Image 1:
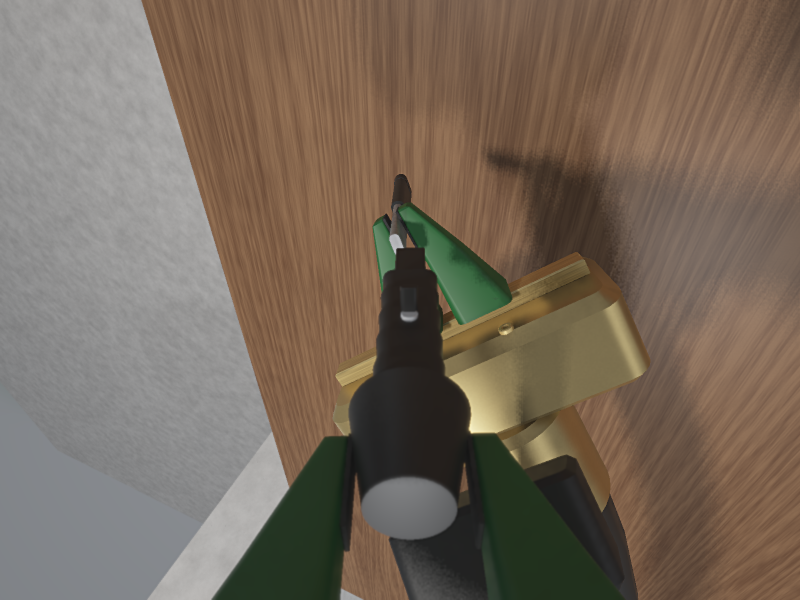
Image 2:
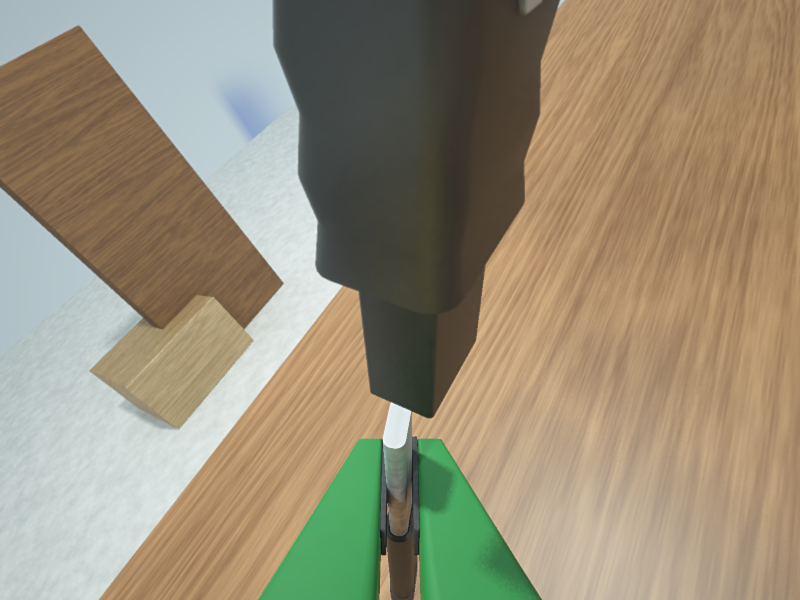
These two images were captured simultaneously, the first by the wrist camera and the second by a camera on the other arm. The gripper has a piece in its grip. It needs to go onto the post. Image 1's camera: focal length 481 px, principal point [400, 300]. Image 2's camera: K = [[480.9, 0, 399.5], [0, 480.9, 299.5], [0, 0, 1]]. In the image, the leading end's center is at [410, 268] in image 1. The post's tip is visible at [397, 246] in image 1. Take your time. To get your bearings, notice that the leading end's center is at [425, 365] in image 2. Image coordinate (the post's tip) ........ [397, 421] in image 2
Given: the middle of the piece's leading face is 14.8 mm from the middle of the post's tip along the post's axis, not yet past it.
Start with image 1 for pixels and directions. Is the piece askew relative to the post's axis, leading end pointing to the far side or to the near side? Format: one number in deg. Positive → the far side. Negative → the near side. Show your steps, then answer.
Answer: Leading end at [410, 268]
50 mm back along its center line: [409, 390]
If it were straight, that would be at [407, 384]
The difference has a component of 5.6 px to the far side
At about 4.12 px/mm, that's 5.6 / 4.12 = 1.4 mm
Its back end leans asin(1.4 / 50) = 2° that way, so its leading end points to the near side
=> -2

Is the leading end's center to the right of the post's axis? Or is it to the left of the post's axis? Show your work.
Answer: Leading end at [410, 268], post at [397, 246]
Gap along the axis ≈ 14.8 mm
Pushed straight on, it lands at [411, 247]
Its miss has a component of 13.8 px right
Scale that way ≈ 3.27 px/mm
Offset = 13.8 / 3.27 = 4.2 mm
=> Right

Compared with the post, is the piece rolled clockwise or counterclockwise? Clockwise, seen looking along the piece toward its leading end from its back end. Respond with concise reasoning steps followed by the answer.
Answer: Across its leading end, its midline runs from [396, 268] to [424, 268]
Matched to the post, that would run from [397, 272] to [424, 264]
So it's rolled about 19° clockwise
=> Clockwise

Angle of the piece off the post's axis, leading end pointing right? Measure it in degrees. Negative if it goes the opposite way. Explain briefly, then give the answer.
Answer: Leading end at [410, 268]
50 mm back along its center line: [409, 390]
If it were straight, that would be at [407, 384]
The difference has a component of 2.9 px right
At about 5.28 px/mm, that's 2.9 / 5.28 = 0.5 mm
Its back end leans asin(0.5 / 50) = 1° that way, so its leading end points left
=> -1

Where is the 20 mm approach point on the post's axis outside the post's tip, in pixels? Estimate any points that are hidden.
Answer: [394, 276]

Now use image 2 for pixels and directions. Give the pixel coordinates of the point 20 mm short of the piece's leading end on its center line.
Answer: [427, 223]

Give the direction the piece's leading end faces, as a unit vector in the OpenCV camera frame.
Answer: [0.03, 0.72, 0.69]

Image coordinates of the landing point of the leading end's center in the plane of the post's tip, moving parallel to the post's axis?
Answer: [423, 435]
